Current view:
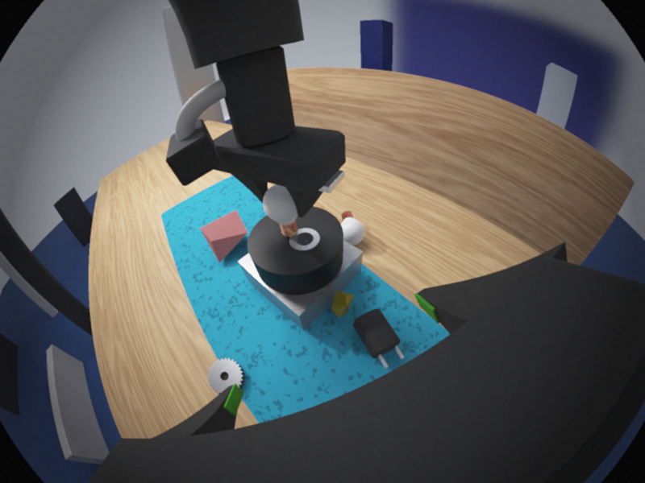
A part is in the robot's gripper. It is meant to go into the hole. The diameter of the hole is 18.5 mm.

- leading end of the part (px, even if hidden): [290, 231]
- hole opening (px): [304, 238]
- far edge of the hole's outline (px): [303, 232]
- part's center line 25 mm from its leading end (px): [285, 213]
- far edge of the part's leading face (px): [289, 226]
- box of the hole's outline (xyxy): [295, 232, 313, 245]
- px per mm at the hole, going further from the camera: 0.7
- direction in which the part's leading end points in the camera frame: [0.08, 0.66, 0.75]
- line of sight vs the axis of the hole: 45°
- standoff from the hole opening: 1.8 mm
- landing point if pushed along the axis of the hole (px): [290, 232]
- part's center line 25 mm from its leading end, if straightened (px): [286, 212]

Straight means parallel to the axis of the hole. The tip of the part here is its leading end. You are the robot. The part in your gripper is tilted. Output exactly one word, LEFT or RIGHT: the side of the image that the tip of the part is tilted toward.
RIGHT

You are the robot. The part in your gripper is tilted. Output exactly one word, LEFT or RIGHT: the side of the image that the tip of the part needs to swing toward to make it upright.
LEFT

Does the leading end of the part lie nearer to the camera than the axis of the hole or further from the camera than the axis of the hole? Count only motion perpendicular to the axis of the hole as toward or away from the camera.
further

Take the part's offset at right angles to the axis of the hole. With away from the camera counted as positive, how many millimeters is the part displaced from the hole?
12.8 mm
